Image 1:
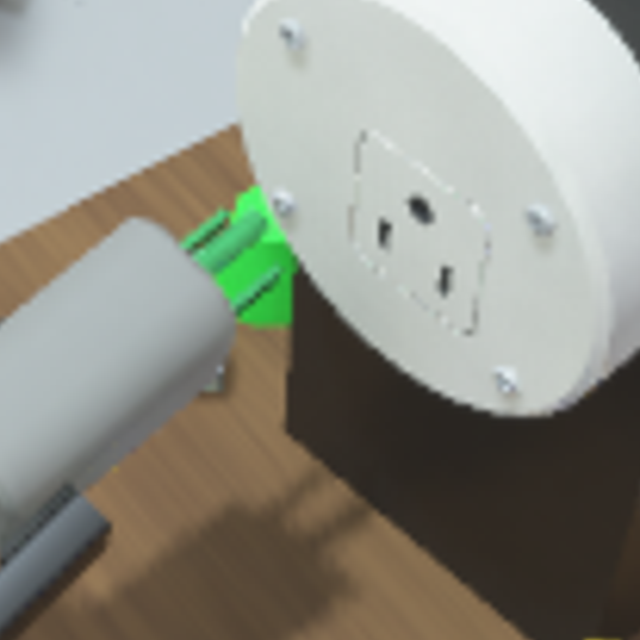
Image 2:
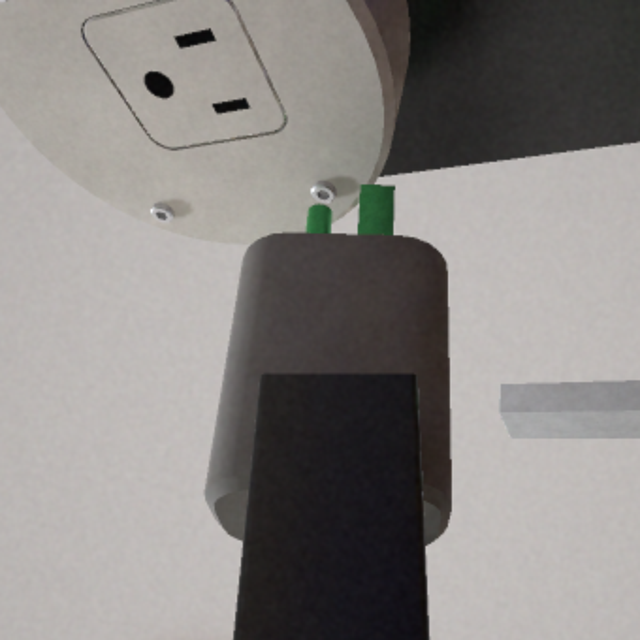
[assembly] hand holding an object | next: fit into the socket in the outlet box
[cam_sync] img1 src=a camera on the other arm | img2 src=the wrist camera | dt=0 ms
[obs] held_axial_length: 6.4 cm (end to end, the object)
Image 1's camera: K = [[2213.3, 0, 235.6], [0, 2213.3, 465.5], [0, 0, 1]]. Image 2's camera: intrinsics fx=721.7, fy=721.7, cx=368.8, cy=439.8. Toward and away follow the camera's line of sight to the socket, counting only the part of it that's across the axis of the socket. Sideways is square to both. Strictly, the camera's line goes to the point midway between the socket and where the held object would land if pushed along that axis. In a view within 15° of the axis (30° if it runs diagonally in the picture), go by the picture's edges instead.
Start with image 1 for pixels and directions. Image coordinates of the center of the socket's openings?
(417, 235)
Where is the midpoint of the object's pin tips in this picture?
(255, 233)
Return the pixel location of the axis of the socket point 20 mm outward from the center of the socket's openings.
(323, 306)
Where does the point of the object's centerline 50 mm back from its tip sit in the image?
(25, 425)
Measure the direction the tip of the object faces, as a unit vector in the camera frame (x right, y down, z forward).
[0.72, -0.63, 0.29]
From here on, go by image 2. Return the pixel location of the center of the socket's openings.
(187, 79)
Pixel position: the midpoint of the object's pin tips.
(350, 212)
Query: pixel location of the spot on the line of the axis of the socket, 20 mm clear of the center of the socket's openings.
(153, 161)
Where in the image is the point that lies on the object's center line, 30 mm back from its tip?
(341, 338)
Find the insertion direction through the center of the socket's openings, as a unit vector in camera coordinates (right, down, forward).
[0.16, -0.88, 0.45]
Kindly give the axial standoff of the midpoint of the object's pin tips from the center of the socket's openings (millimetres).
4.8 mm
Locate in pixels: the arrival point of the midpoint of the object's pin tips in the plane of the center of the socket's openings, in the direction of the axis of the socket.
(355, 194)
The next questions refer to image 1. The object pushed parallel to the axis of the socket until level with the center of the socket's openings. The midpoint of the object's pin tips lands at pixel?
(276, 217)
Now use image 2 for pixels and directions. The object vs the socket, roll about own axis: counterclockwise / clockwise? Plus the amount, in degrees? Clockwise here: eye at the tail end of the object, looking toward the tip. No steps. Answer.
clockwise, 17 degrees
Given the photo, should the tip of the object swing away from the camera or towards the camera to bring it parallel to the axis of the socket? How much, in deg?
towards, 4 degrees
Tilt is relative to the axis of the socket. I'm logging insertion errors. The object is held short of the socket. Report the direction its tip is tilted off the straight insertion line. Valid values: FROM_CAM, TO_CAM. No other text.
FROM_CAM
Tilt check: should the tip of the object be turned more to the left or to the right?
right
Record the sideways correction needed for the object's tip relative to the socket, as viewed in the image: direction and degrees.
Right, 6°
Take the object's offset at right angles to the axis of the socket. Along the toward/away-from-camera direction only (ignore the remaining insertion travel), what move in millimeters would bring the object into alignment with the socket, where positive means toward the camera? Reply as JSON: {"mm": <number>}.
{"mm": 10.3}
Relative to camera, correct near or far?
Near
